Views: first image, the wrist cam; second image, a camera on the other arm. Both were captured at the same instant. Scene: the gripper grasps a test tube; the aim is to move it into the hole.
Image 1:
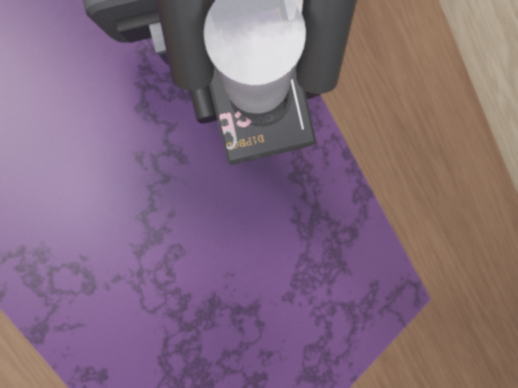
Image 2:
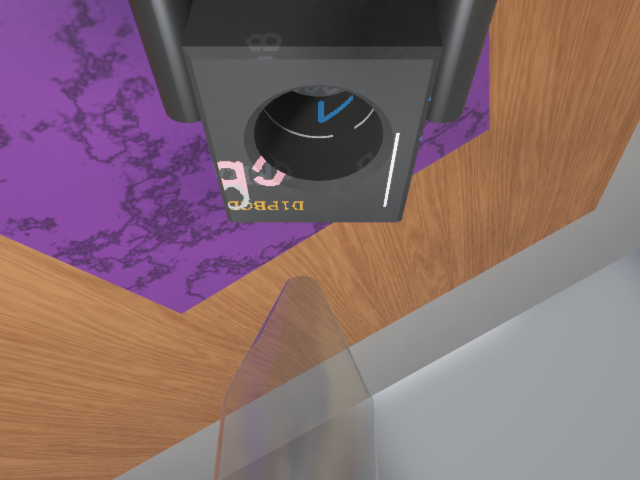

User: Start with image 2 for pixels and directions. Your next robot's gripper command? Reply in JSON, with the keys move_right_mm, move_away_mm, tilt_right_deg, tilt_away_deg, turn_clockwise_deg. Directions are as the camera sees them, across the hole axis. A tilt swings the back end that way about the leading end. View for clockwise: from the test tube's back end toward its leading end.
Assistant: {"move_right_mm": 2.8, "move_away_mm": -4.0, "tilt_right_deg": 0, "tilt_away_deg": 0, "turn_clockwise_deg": 0}

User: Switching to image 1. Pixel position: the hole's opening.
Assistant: [261, 94]

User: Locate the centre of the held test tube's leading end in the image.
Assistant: [257, 91]

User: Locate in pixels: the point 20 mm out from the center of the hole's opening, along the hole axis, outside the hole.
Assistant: [261, 86]

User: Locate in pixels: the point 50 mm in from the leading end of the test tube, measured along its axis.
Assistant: [255, 57]

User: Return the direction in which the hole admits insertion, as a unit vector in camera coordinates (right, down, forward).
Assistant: [0.00, -0.06, 1.00]

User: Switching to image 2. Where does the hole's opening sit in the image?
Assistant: [318, 145]

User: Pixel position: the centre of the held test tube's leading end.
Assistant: [302, 284]

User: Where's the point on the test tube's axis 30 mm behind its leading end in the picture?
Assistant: [296, 464]

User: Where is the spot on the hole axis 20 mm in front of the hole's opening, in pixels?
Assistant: [318, 223]

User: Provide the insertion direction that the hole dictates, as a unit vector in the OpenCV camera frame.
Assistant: [0.00, -0.83, 0.55]

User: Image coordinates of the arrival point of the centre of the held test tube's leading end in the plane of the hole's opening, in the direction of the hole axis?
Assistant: [305, 158]

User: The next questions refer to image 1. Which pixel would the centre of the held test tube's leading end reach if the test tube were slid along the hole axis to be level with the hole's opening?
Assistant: [257, 103]

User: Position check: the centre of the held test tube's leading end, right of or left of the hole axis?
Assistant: left
